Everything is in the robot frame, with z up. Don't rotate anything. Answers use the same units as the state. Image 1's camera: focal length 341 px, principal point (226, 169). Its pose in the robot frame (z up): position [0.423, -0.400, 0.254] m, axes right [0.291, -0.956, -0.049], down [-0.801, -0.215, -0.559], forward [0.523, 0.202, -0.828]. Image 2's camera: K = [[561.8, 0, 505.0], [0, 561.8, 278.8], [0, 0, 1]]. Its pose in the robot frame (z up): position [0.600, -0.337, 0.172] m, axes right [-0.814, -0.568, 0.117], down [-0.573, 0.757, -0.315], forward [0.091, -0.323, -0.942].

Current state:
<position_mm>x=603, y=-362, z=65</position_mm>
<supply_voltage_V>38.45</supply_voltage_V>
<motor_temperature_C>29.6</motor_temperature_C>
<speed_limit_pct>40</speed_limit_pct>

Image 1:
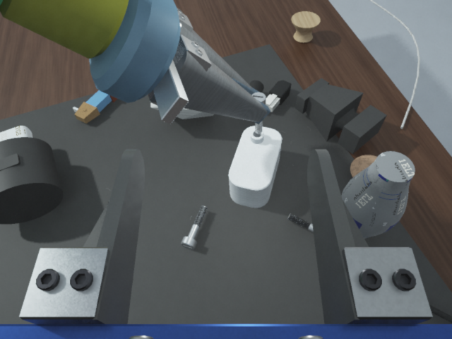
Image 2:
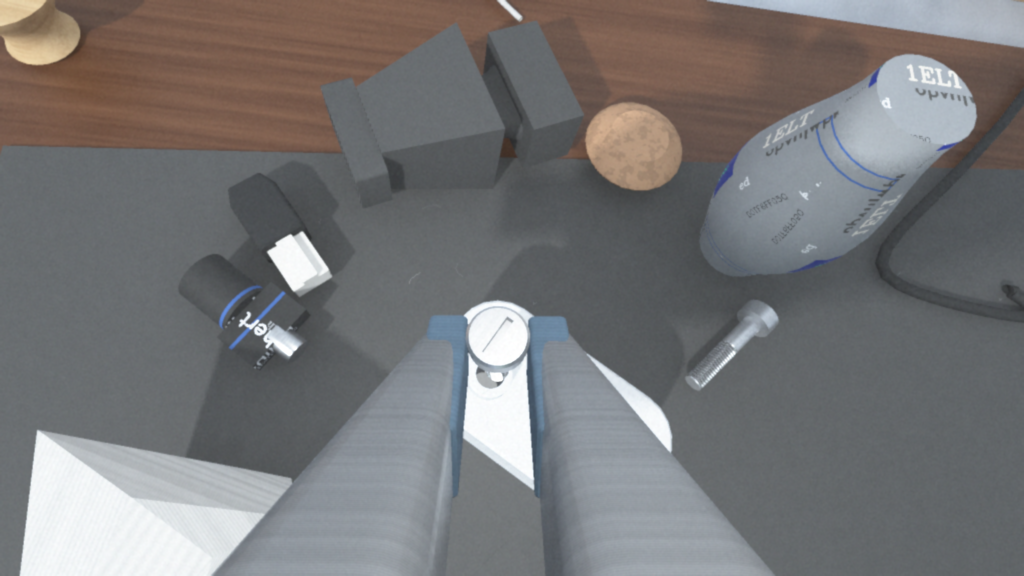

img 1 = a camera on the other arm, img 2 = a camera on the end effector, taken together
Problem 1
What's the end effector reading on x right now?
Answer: 603 mm
